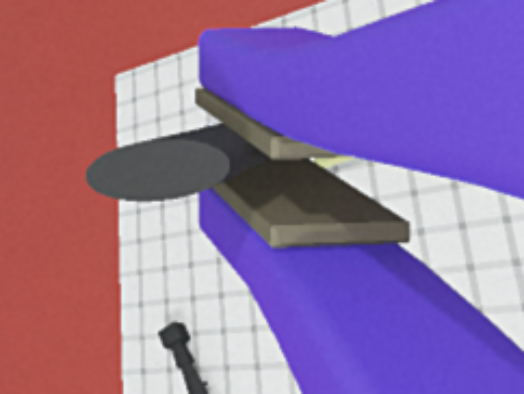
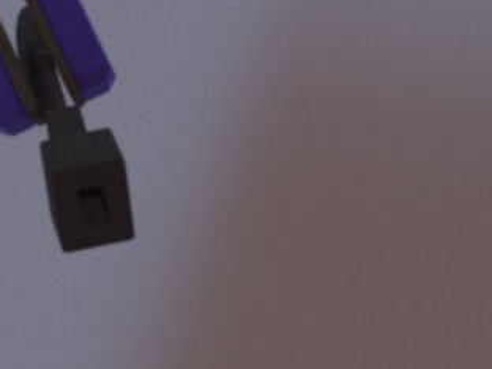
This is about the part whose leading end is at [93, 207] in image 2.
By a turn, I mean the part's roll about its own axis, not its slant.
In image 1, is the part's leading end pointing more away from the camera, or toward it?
away
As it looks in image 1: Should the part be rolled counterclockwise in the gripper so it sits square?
no
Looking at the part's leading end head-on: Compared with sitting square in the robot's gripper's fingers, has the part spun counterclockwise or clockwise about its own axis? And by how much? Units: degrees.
clockwise, 16 degrees
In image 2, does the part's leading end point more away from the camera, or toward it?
toward
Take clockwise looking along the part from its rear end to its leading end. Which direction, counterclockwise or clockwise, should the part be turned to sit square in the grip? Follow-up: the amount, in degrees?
clockwise, 16 degrees
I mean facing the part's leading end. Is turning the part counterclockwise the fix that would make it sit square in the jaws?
yes
